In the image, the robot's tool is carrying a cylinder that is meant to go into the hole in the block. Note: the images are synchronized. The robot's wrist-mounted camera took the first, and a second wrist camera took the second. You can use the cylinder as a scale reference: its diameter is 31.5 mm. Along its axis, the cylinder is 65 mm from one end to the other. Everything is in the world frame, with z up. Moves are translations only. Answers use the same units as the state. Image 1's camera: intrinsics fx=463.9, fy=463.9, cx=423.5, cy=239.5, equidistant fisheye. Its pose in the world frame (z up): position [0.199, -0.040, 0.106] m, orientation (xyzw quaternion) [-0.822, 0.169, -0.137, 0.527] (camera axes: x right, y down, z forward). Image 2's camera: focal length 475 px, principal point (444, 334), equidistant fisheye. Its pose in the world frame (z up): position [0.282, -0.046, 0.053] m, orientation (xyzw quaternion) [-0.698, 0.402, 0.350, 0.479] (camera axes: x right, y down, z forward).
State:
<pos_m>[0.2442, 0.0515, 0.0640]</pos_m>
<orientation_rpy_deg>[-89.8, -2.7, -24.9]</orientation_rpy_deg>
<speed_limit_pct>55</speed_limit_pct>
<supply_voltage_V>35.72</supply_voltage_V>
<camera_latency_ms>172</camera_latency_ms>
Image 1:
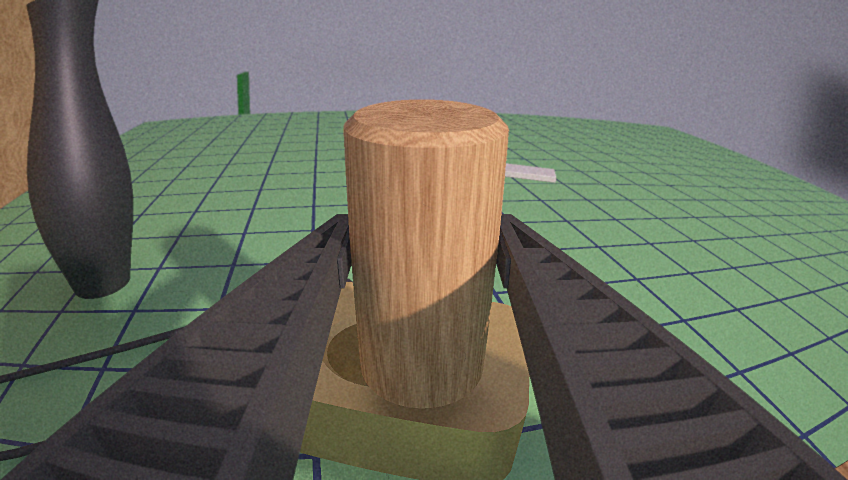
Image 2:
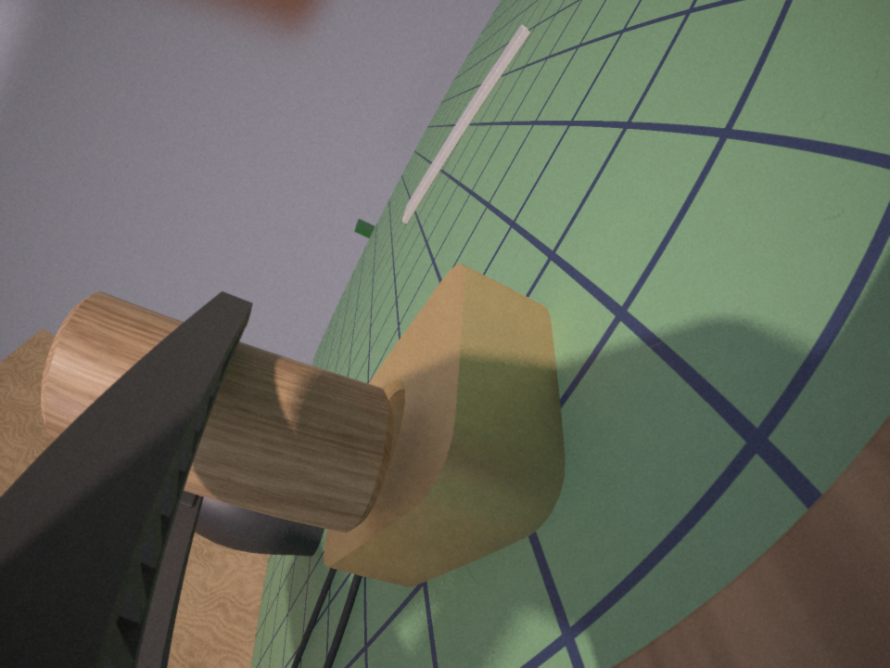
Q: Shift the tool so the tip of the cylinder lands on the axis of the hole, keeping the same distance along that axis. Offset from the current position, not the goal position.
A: [-0.0041, 0.0185, 0.0000]

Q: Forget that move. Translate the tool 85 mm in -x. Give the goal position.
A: [0.1592, 0.0515, 0.0640]
